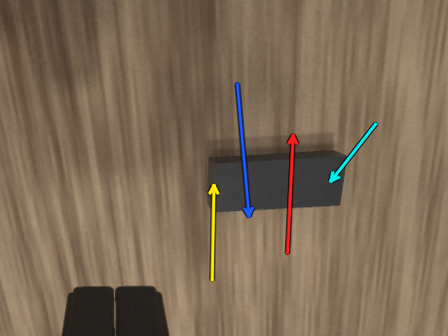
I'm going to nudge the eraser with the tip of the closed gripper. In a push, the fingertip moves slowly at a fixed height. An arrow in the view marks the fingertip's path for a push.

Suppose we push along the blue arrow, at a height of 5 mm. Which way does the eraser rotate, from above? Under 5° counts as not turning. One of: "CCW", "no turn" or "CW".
CCW
